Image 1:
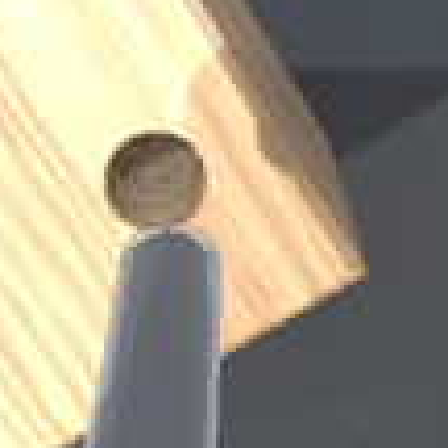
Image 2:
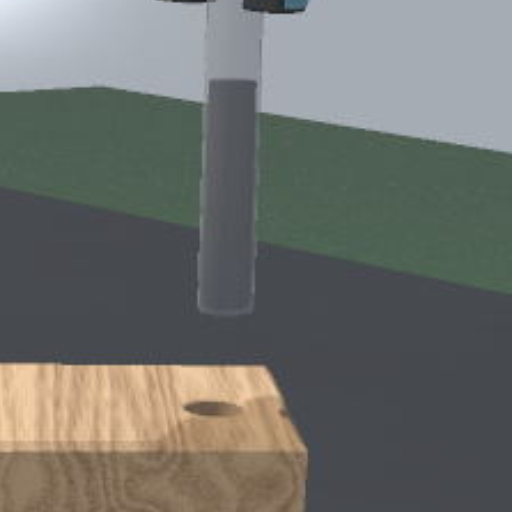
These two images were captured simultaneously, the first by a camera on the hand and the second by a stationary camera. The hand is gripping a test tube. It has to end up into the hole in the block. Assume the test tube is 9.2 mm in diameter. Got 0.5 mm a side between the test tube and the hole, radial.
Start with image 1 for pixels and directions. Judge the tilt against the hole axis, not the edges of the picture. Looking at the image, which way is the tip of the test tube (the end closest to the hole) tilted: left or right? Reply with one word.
right
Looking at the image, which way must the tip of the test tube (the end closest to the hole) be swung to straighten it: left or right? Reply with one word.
left
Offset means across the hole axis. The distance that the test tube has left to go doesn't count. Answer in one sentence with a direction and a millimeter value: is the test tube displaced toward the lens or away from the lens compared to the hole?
It is displaced 2 mm away from the lens.
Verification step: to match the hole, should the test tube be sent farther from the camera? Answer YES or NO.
NO
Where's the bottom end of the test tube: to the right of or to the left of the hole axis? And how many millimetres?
right, 1 mm
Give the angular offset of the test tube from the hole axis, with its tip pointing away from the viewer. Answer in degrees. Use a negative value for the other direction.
0
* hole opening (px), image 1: [156, 183]
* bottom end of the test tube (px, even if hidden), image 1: [171, 265]
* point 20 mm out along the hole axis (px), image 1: [154, 261]
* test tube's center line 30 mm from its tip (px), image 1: [153, 425]
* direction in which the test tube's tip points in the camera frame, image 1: [0.10, -0.50, 0.86]
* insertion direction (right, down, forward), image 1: [0.05, -0.50, 0.86]
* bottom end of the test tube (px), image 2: [225, 310]
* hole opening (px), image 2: [215, 407]
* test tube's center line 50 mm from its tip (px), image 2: [235, 7]
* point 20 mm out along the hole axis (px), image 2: [223, 288]
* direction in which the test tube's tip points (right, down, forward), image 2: [-0.03, 1.00, 0.00]
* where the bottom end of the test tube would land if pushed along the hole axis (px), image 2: [218, 411]
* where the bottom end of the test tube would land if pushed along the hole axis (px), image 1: [171, 200]
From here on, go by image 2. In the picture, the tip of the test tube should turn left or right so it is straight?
left
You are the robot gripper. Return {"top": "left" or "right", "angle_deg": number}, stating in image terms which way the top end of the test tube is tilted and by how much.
{"top": "left", "angle_deg": 2}
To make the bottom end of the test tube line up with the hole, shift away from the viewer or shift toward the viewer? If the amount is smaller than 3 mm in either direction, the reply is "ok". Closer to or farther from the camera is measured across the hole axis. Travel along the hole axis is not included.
ok
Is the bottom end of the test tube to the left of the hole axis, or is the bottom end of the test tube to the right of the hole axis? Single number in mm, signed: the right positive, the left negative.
1
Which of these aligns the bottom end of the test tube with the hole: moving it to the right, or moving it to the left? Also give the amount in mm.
left, 1 mm
